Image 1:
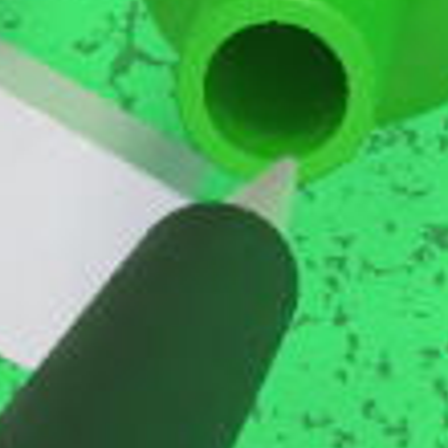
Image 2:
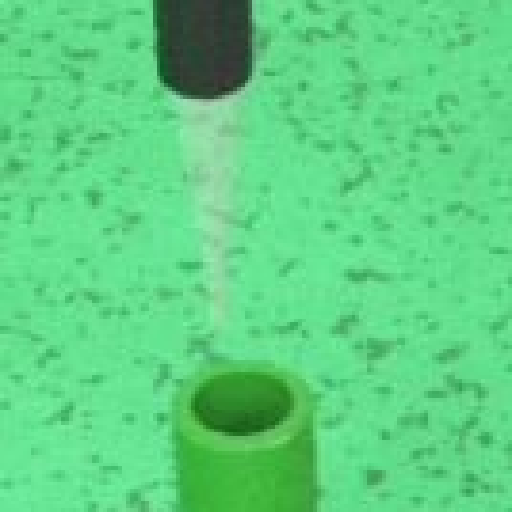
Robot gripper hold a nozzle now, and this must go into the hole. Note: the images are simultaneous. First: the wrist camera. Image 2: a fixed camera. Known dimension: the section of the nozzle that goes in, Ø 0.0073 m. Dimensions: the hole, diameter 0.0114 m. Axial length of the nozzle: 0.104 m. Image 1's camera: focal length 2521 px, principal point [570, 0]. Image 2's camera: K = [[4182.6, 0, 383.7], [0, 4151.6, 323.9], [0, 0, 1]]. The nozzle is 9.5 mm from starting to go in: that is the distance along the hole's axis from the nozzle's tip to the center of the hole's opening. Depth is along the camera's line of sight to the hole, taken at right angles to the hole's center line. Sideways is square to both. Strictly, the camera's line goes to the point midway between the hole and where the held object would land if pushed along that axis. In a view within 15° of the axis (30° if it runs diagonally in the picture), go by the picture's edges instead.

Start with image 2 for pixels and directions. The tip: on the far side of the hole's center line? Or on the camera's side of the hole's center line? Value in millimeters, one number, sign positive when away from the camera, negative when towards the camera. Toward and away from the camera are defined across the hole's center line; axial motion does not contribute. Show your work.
Image 2: tip at [218, 322], hole at [242, 403]
Image 1: tip at [288, 165], hole at [276, 91]
Let g be the gap along the axis, d the offset away from image 2's camera, and s the offset to the right in image 2
s ≈ -2.0 mm
In image 2 it looks 9.1 mm out along the axis: 0.77 g + 0.63 d = 9.1
In image 1 it looks 4.9 mm out along the axis: 0.32 g + 0.9 d + 0.3 s = 4.9
Solving: g = 9.6 mm, d = 2.7 mm
Answer: 2.7

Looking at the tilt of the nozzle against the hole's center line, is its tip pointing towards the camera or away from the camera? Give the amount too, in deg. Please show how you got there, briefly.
If it were straight, the nozzle would be seen about 52° from end-on
It's seen about 43° from end-on
Its rear end leans 52 - 43 = 9° towards the camera, so its tip points away from the camera
Answer: Away, 9°

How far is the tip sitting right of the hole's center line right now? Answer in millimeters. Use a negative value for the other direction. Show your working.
Tip at [218, 322], hole at [242, 403]
Gap along the axis ≈ 9.5 mm
Pushed straight in, it lands at [222, 388]
Its miss has a component of 18.4 px left
Scale that way ≈ 9.0 px/mm
Offset = 18.4 / 9.0 = 2.0 mm
Answer: -2.0

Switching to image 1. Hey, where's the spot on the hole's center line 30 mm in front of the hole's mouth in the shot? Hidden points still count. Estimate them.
[225, 226]

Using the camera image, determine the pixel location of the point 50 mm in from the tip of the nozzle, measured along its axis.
[184, 332]

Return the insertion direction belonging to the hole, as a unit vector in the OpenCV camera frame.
[0.00, -0.26, 0.96]

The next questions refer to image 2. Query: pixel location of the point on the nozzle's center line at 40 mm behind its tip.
[205, 58]

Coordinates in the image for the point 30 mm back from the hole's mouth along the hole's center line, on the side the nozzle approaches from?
[228, 186]

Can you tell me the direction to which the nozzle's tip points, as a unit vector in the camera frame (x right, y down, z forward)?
[0.01, 0.69, 0.73]

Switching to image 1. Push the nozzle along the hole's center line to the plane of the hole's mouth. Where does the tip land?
[301, 126]
